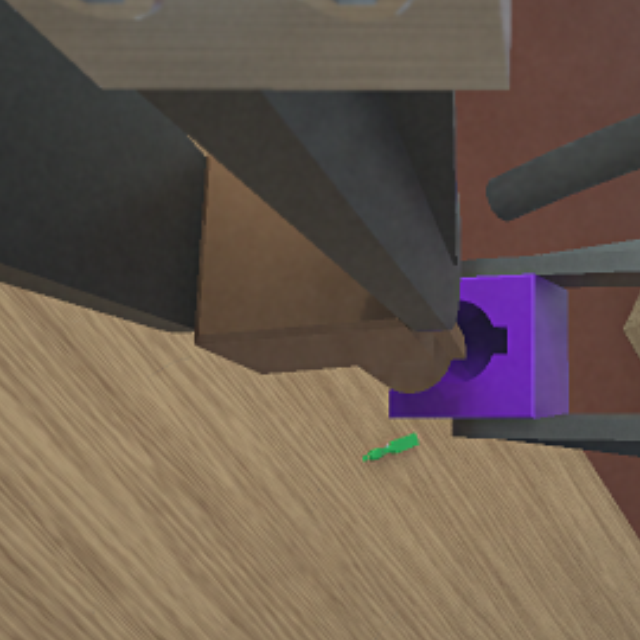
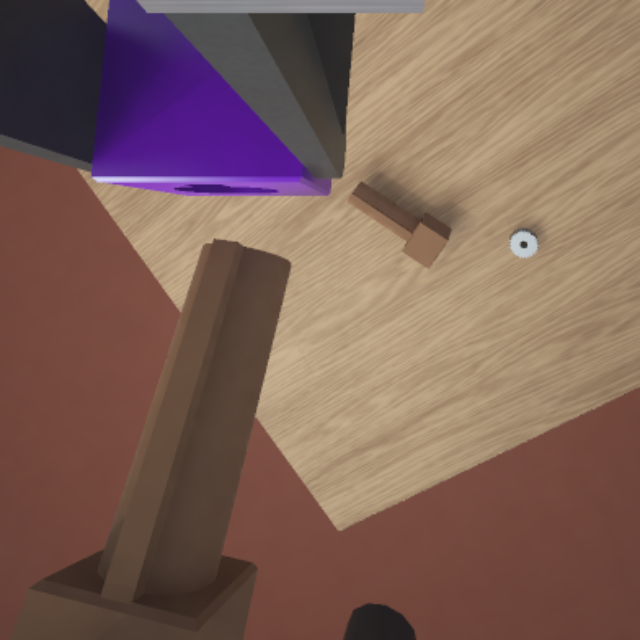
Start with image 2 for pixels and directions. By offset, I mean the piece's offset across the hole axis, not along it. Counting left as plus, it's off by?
-4.8 mm
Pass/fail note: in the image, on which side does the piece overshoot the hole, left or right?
Right
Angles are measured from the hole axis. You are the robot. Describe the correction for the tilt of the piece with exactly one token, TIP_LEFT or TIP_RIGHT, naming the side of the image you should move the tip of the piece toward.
TIP_LEFT
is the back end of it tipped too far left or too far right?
left
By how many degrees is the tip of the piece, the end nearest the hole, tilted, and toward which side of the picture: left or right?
13° to the right
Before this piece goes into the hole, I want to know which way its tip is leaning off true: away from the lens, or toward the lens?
Away from the lens
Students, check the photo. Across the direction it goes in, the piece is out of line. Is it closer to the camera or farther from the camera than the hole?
Farther
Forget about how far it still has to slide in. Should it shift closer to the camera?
Yes
